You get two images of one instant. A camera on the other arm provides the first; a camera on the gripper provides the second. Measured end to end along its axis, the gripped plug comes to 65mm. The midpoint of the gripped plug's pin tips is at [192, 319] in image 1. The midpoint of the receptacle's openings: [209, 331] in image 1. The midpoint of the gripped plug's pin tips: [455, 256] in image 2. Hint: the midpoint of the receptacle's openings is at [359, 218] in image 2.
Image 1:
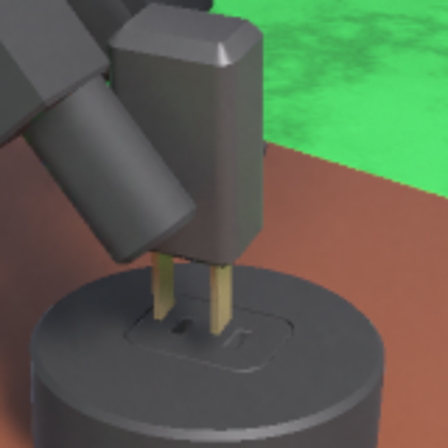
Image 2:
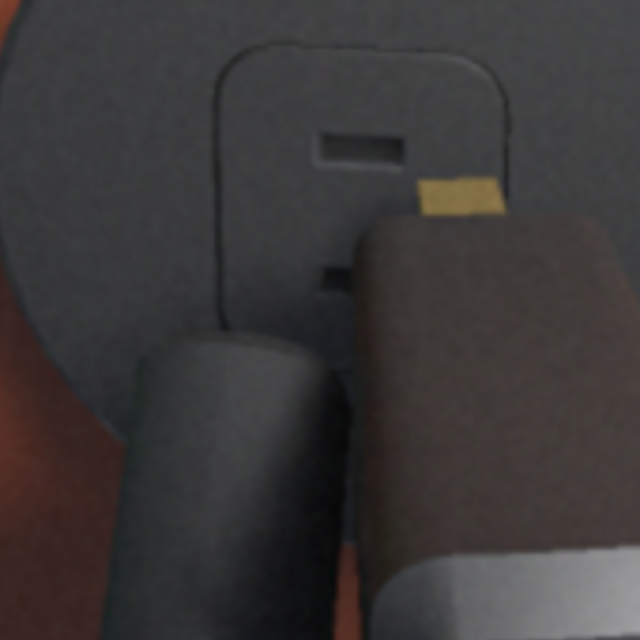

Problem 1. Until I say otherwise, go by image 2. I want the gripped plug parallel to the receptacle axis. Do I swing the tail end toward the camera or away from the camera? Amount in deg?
away, 2°
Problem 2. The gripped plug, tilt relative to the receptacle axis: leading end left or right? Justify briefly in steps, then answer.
Leading end at [455, 256]
50 mm back along its center line: [531, 612]
If it were straight, that would be at [413, 619]
The difference has a component of 113.8 px right
At about 18.62 px/mm, that's 113.8 / 18.62 = 6.1 mm
Its tail end leans asin(6.1 / 50) = 7° that way, so its leading end points left
=> left
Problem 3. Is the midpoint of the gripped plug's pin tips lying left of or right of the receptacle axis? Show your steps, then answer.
Leading end at [455, 256], receptacle at [359, 218]
Gap along the axis ≈ 6.9 mm
Pushed straight in, it lands at [458, 224]
Its miss has a component of 99.1 px right
Scale that way ≈ 11.6 px/mm
Offset = 99.1 / 11.6 = 8.5 mm
=> right
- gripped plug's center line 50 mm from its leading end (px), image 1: [187, 98]
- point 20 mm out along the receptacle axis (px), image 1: [212, 245]
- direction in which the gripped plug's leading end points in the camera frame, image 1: [-0.01, 0.87, 0.49]
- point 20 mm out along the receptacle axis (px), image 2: [331, 319]
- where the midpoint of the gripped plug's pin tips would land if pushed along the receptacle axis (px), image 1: [192, 349]
